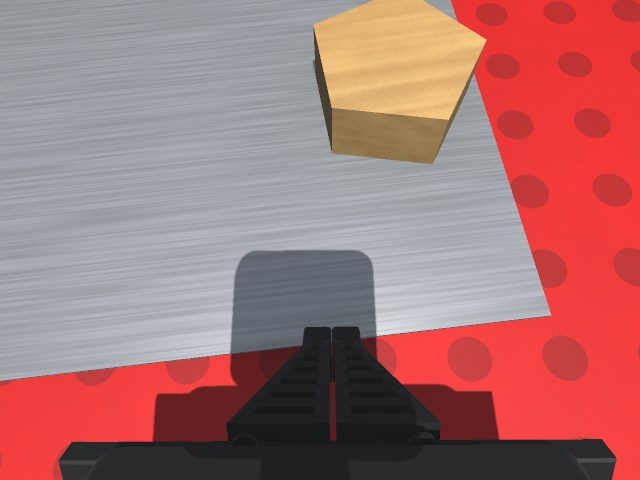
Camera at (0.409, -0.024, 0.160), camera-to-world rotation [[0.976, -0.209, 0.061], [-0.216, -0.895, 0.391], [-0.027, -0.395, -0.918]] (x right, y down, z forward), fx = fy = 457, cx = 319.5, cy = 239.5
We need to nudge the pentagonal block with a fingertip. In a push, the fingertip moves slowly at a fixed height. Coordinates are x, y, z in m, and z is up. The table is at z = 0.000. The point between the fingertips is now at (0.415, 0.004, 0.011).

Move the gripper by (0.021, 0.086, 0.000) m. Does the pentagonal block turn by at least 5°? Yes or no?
Yes

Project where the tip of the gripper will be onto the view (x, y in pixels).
(334, 117)

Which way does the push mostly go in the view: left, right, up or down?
up
